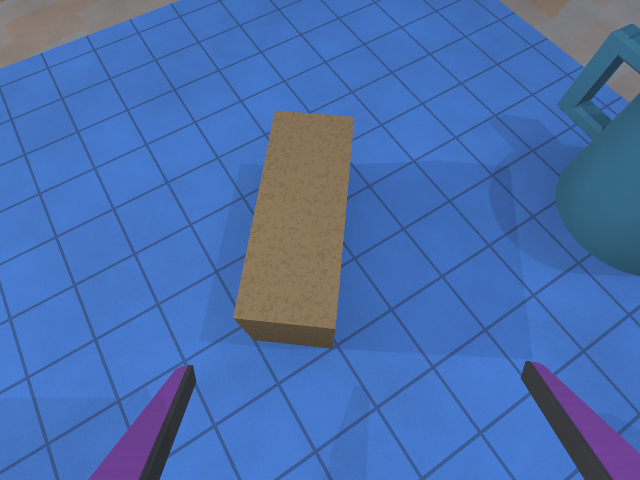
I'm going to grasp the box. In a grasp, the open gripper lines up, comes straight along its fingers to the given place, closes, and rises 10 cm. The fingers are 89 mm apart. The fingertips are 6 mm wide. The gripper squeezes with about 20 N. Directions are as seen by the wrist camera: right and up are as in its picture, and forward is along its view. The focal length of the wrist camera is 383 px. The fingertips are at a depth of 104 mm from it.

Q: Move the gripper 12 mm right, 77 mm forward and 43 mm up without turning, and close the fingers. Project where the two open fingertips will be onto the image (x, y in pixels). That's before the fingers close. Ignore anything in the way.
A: (272, 225) and (460, 223)

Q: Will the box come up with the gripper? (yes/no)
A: no
